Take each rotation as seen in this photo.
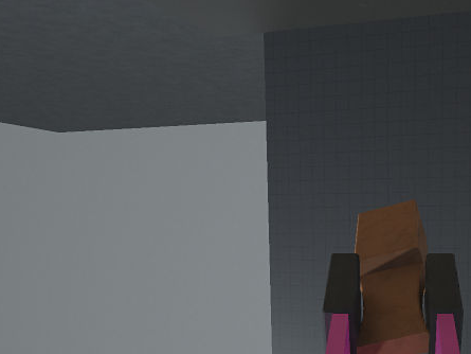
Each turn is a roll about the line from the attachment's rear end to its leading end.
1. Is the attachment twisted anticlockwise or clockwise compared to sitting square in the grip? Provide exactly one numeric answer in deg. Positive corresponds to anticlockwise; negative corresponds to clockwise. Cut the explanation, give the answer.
16
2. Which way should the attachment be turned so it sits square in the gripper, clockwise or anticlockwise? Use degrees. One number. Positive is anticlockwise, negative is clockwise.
-16
